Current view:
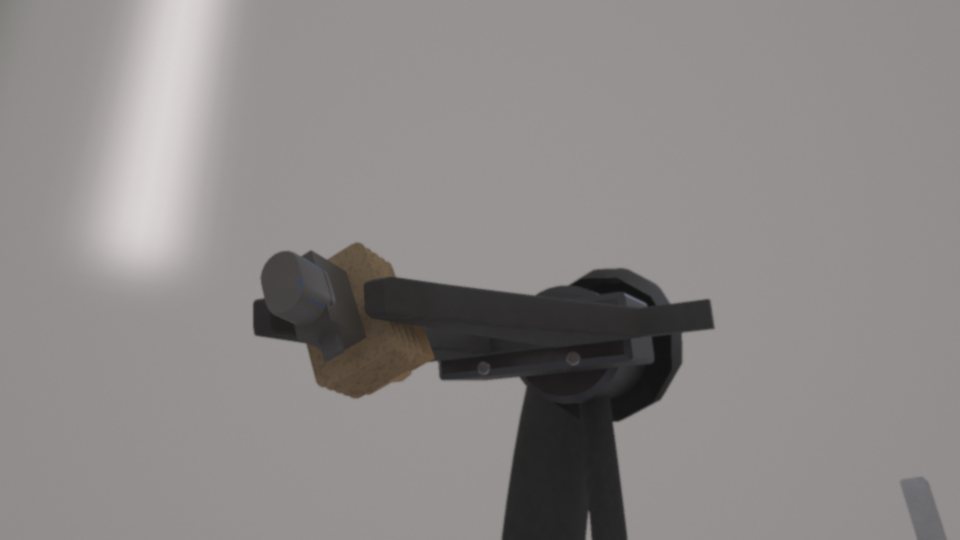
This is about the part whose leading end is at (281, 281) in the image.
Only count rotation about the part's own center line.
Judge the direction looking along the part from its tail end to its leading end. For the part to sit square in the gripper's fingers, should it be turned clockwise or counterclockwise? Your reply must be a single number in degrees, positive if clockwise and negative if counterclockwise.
-22.4
